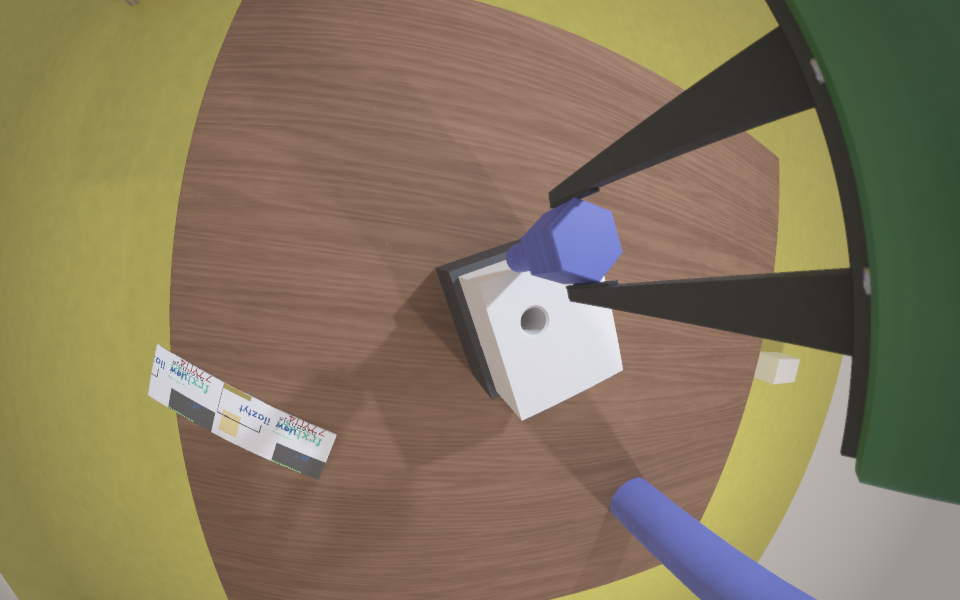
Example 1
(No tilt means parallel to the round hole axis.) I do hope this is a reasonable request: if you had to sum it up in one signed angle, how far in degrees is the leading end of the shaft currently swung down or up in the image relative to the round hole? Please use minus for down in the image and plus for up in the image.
-6°
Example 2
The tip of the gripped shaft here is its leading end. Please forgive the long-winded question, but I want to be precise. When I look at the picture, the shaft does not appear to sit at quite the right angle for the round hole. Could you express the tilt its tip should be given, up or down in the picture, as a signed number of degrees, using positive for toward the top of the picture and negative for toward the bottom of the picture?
+6°
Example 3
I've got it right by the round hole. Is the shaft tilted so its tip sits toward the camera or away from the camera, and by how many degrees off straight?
Tip away from the camera, 4°
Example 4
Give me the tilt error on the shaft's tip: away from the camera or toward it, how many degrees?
Away from the camera, 4°
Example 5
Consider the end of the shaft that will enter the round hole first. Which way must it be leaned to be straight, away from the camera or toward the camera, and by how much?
Toward the camera, 4°
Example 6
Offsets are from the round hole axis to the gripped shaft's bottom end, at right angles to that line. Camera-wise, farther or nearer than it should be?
Nearer
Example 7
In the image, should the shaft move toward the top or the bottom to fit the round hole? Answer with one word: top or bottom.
bottom
